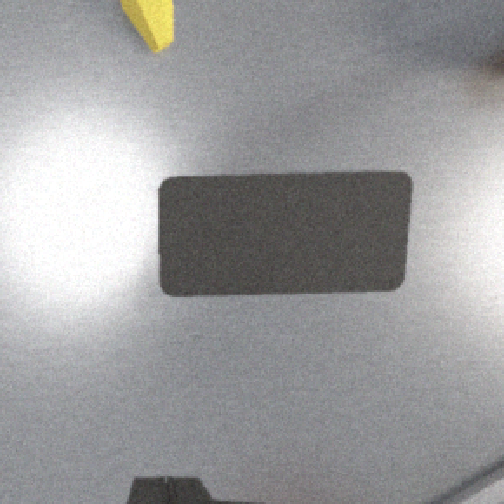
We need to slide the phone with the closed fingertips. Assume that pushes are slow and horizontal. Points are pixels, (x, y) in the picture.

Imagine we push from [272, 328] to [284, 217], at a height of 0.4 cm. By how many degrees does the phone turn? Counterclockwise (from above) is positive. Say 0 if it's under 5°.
0
